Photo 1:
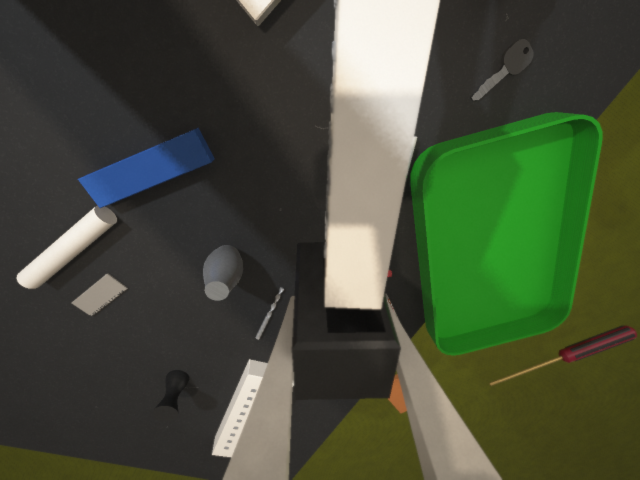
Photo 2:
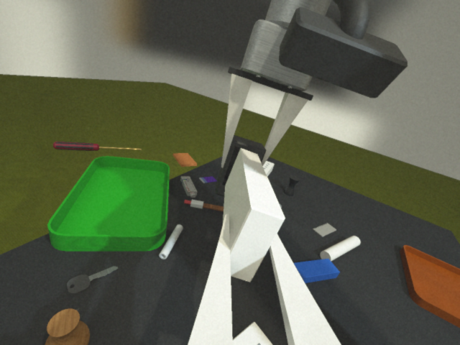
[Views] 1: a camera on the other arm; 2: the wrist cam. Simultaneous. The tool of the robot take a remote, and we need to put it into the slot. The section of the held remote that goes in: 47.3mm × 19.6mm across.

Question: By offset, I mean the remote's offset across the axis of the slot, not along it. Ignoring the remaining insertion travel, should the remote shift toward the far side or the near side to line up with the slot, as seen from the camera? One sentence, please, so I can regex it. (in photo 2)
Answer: It should shift toward the far side.

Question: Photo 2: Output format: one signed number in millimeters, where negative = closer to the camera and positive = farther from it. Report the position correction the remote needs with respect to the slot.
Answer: 3.2

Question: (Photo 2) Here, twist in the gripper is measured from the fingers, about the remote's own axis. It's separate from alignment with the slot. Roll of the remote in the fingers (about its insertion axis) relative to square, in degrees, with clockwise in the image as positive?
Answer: 22°

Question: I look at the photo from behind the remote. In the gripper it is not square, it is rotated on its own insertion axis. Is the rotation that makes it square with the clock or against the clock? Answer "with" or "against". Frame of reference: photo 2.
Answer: against

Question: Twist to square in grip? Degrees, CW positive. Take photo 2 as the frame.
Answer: -22°

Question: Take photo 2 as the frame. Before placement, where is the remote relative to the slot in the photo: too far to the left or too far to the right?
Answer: It's too far to the right.

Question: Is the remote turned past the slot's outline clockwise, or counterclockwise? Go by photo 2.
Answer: clockwise
